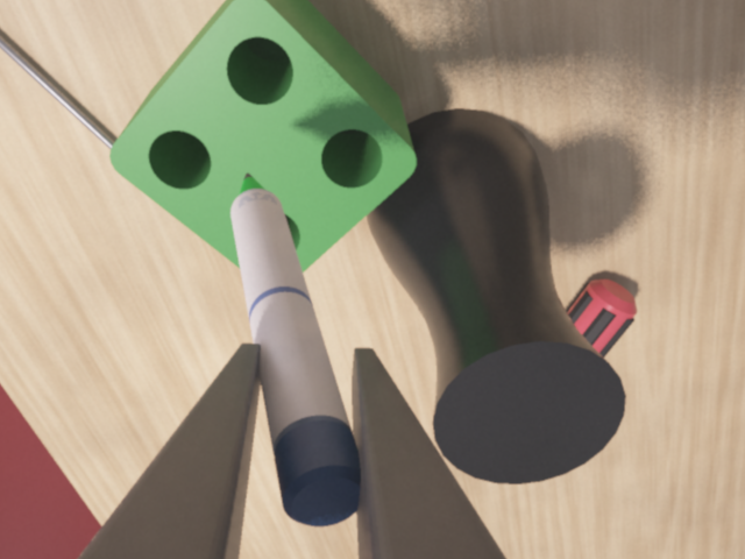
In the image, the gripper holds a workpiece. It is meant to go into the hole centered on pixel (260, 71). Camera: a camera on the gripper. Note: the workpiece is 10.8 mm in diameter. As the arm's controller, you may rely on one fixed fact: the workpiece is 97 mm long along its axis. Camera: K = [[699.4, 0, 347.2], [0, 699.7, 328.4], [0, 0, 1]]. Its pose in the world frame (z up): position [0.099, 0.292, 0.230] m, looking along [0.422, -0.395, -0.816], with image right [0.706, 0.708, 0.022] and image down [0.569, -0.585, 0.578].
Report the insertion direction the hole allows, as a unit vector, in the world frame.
[0.00, 0.00, -1.00]
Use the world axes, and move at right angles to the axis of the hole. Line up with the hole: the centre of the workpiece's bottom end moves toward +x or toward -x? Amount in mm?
9.6 mm -x
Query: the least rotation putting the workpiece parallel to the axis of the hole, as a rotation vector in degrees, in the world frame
[7, -9, 0]
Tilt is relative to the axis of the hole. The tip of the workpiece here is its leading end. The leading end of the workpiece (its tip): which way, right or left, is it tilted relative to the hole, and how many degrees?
Left, 11°
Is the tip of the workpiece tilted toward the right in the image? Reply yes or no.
no
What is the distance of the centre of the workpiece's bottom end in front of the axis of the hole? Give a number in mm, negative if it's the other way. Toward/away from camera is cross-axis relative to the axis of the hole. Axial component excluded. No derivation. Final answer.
-14.8
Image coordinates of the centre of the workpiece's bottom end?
[247, 175]
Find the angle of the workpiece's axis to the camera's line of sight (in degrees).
24
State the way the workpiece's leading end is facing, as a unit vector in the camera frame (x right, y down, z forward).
[-0.21, -0.58, 0.79]
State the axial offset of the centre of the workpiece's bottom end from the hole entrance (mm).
29.4
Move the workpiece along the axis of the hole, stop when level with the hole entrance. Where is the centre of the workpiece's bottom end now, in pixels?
[258, 130]
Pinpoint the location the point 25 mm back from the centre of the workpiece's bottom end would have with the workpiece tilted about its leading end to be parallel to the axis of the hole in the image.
[236, 224]
